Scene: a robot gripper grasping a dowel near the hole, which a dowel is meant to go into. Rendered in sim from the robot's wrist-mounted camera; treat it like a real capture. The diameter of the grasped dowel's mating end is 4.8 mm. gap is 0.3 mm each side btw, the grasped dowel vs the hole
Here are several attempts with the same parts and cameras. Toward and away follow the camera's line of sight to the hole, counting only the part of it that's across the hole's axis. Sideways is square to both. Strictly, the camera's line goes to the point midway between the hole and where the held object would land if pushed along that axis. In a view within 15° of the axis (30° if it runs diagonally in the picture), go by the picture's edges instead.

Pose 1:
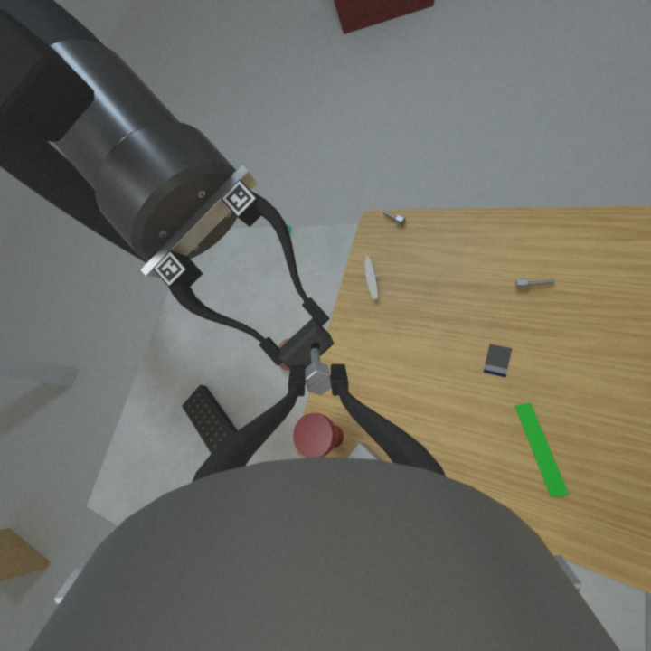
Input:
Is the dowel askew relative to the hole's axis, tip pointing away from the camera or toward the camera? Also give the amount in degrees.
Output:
Toward, 1 degree

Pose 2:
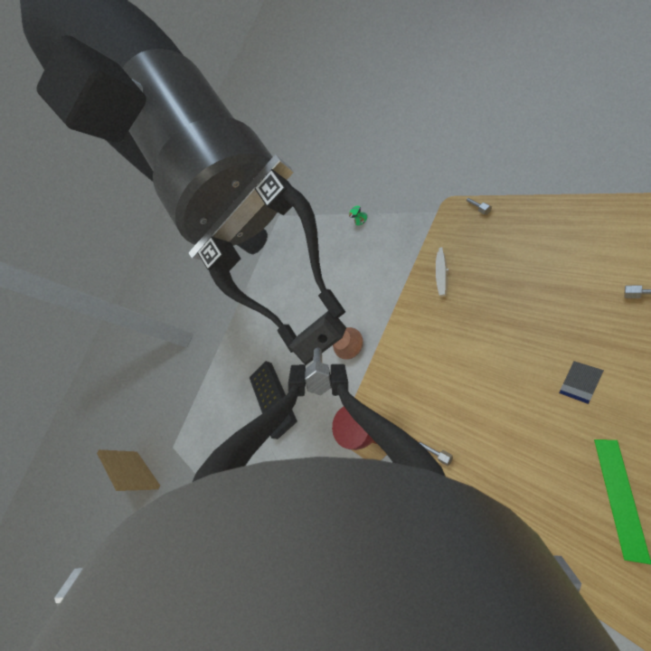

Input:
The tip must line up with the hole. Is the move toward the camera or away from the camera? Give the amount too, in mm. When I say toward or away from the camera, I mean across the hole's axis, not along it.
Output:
Toward, 4.5 mm

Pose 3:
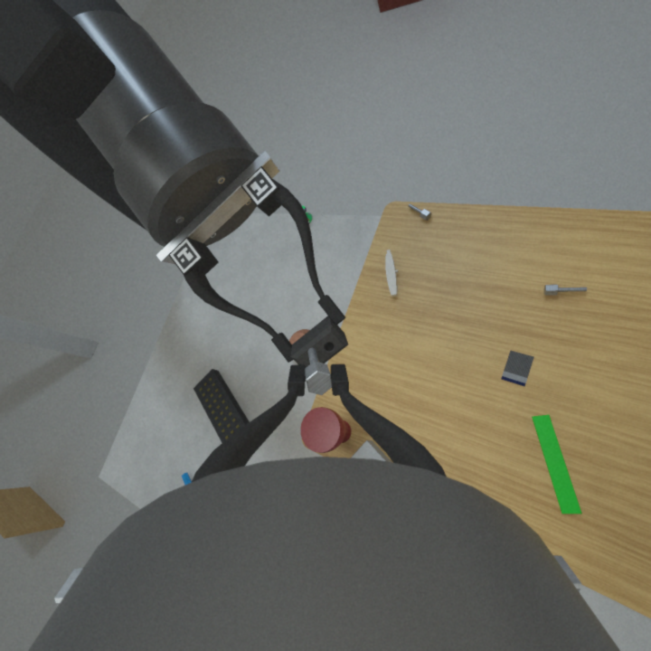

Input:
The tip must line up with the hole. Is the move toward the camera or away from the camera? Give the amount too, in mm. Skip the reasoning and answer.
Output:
Toward, 1.3 mm

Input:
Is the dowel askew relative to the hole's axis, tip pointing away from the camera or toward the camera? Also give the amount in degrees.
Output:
Toward, 1 degree

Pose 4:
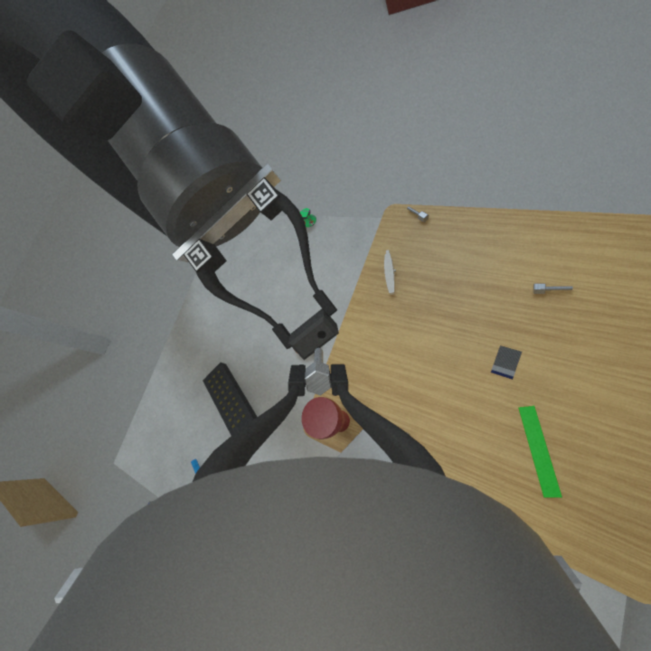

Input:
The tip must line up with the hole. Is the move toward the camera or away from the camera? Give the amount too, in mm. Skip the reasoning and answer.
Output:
Away, 0.4 mm

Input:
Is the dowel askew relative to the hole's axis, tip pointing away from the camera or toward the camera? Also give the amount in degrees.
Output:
0 degrees

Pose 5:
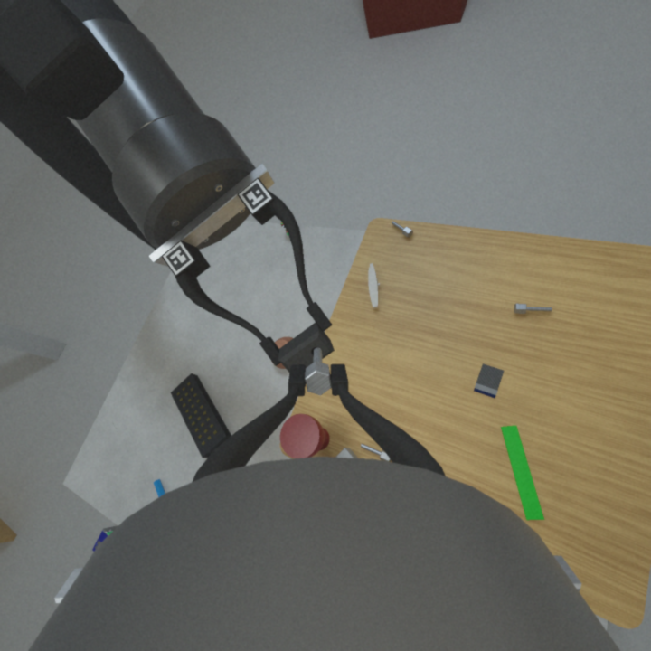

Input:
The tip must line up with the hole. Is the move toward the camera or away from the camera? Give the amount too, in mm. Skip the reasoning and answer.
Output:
Away, 3.4 mm

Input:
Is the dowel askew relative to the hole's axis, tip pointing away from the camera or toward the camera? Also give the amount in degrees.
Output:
Toward, 1 degree

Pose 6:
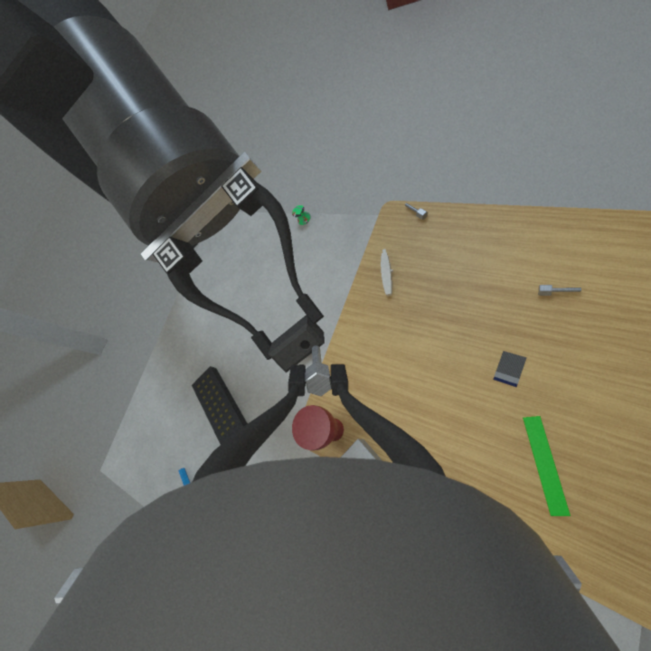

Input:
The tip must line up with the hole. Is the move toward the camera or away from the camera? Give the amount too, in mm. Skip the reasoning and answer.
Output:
Toward, 0.6 mm

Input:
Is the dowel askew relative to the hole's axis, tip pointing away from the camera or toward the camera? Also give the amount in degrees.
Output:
Toward, 3 degrees

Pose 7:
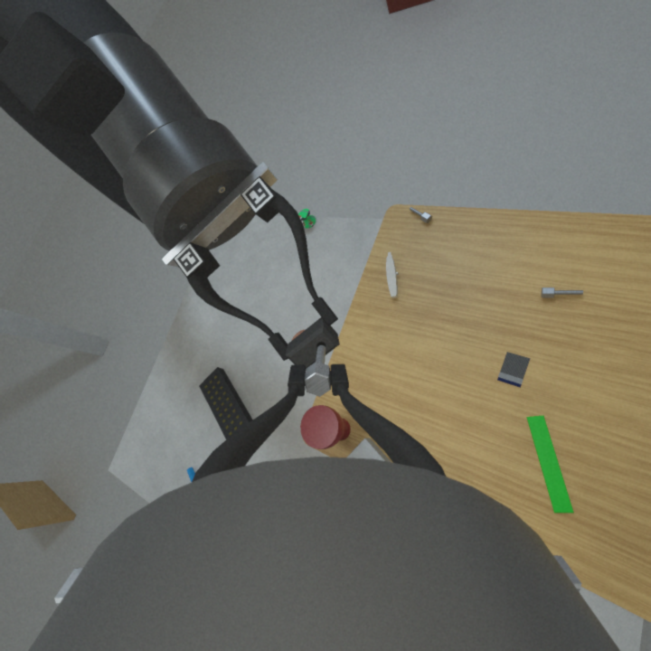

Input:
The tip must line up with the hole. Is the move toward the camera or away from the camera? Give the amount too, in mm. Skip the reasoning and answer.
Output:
Away, 3.2 mm

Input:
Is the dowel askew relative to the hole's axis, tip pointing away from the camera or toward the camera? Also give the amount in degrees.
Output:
Toward, 4 degrees

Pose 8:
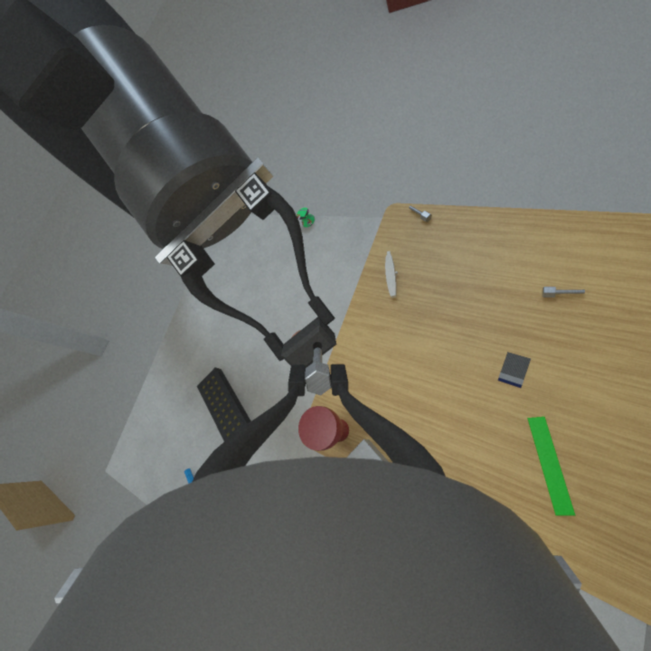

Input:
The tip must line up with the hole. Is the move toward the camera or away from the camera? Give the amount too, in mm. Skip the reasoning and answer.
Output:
0.0 mm

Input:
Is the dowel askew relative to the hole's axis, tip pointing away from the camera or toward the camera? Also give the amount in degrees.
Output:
0 degrees
